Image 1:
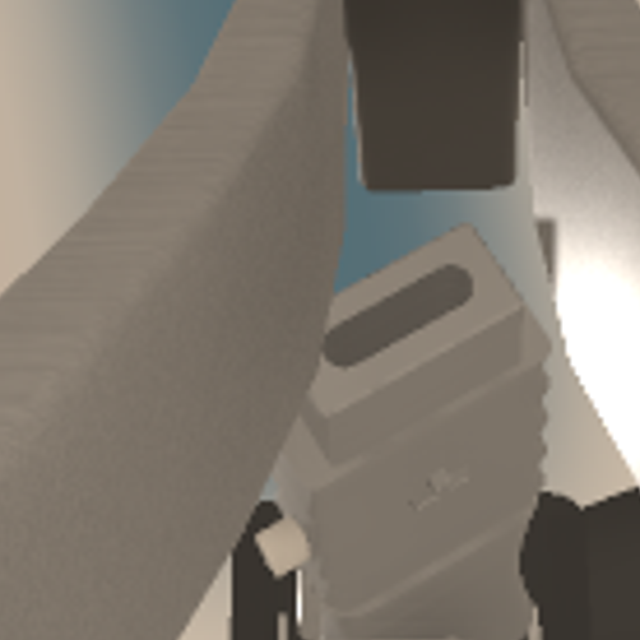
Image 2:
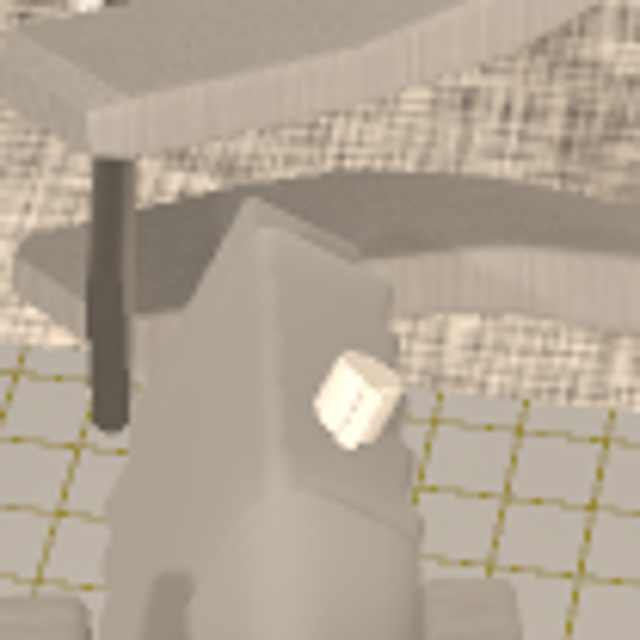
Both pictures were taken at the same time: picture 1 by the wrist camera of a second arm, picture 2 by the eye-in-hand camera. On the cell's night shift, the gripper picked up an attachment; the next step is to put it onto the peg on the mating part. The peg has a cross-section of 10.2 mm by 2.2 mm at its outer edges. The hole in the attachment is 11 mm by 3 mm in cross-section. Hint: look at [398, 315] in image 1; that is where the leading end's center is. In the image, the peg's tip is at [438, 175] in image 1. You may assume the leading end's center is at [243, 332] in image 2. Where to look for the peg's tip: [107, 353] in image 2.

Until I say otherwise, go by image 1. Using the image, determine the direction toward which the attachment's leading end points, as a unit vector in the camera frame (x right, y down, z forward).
[-0.04, -0.49, -0.87]
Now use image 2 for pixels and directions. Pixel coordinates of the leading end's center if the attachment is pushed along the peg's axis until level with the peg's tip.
[241, 302]
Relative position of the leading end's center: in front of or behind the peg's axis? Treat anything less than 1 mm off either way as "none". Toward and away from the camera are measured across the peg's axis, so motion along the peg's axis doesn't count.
in front
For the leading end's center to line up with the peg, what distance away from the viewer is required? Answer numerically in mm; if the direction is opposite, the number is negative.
3.3
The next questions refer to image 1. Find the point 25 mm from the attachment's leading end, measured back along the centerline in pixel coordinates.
[409, 448]
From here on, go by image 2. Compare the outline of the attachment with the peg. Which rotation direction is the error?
Clockwise
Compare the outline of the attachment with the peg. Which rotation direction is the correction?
Counterclockwise
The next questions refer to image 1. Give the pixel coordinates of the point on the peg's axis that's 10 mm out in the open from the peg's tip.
[440, 238]
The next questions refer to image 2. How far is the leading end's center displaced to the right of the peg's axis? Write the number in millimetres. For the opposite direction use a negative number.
7.7
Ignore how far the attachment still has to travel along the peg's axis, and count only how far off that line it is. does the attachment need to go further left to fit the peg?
yes
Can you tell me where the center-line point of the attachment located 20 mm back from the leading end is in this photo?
[248, 487]
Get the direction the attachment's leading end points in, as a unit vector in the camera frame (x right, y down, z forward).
[0.00, -0.51, 0.86]
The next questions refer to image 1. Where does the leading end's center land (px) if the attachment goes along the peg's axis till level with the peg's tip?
[396, 289]
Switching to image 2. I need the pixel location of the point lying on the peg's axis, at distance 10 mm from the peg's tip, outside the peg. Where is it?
[104, 426]
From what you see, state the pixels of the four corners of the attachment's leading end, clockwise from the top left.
[248, 192], [362, 246], [238, 466], [126, 415]
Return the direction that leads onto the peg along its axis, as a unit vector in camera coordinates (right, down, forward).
[0.00, -0.51, 0.86]
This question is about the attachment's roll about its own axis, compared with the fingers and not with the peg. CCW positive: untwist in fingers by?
+29°
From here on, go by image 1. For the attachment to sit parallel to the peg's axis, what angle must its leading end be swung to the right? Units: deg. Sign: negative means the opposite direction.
0
